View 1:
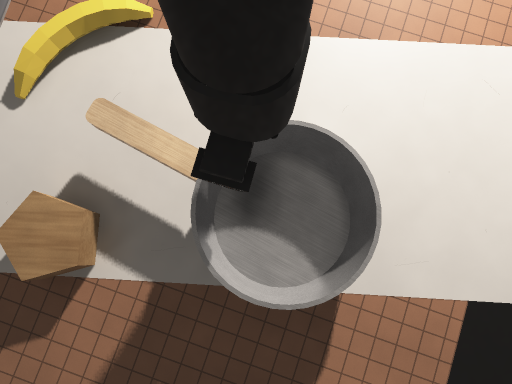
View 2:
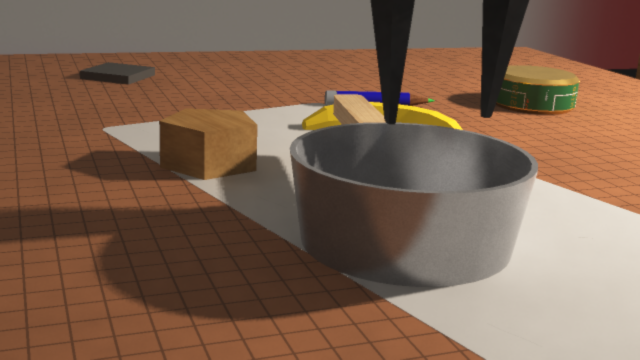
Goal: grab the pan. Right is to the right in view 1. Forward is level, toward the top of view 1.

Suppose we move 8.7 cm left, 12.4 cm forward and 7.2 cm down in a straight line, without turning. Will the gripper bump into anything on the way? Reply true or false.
true
